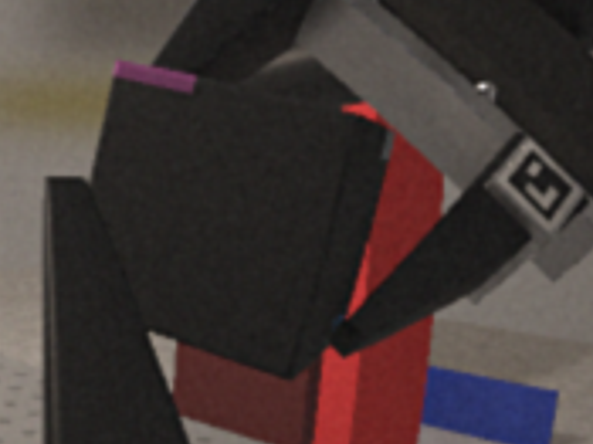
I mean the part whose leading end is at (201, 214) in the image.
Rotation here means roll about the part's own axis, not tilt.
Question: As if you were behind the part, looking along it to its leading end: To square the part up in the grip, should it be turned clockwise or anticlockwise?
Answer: anticlockwise
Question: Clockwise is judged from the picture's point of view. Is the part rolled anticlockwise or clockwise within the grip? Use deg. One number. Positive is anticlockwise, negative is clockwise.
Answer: +28
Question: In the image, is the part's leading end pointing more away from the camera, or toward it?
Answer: toward
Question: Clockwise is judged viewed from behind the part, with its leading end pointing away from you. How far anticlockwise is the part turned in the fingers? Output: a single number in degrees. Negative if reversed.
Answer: -28
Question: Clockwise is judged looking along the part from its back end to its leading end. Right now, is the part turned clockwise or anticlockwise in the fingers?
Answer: clockwise
